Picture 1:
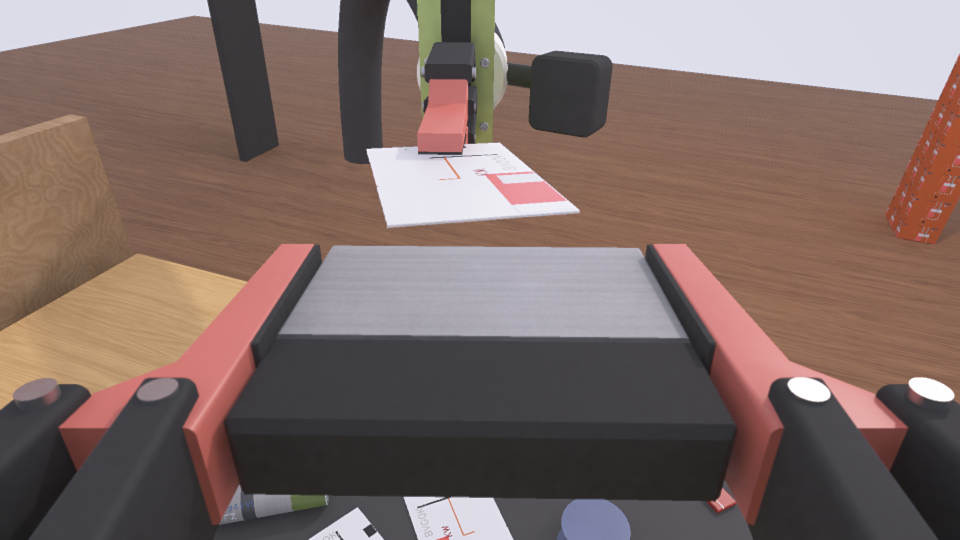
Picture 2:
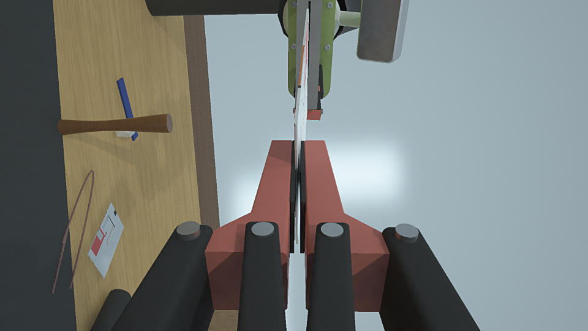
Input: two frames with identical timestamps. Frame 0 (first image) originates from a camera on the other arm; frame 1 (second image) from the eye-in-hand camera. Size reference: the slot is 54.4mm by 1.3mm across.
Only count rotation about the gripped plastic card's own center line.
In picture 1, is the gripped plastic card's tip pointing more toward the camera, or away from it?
Toward
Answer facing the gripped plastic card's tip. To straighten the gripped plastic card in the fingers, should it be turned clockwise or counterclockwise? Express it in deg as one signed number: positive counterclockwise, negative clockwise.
1
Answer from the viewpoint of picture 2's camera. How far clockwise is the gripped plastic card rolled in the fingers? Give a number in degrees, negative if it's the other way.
-1
